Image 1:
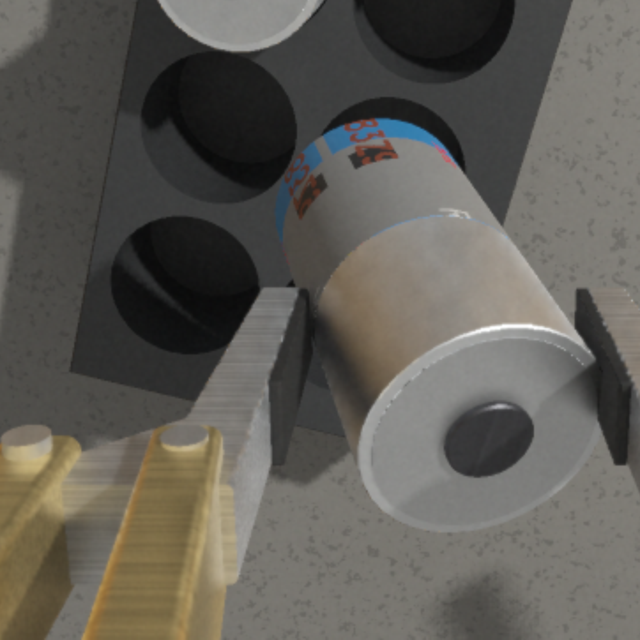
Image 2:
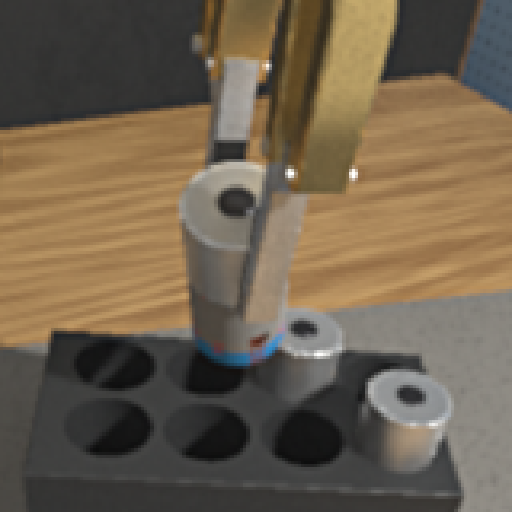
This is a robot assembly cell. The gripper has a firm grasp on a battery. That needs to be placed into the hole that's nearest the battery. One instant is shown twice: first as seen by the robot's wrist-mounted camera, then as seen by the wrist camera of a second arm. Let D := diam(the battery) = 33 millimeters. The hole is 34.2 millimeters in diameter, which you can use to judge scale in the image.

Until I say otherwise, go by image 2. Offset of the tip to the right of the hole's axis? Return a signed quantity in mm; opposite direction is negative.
6.4
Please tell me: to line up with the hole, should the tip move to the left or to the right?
Left
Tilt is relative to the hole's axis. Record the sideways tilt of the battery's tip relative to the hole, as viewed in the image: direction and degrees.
Right, 5°
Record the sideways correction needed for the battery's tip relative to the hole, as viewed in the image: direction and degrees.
Left, 5°
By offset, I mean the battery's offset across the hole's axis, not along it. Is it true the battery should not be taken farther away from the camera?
Yes
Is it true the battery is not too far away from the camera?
No
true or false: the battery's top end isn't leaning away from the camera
true
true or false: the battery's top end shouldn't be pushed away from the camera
false
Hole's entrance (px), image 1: (388, 173)
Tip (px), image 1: (369, 205)
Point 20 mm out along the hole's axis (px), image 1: (385, 199)
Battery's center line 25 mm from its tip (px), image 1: (408, 281)
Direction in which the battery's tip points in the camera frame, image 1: [-0.28, -0.48, 0.83]
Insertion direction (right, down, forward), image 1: [0.00, -0.30, 0.95]
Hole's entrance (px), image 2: (207, 431)
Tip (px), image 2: (238, 326)
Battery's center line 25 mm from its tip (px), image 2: (237, 282)
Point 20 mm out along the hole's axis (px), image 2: (211, 393)
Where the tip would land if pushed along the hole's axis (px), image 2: (224, 426)
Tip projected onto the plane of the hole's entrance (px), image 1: (380, 140)
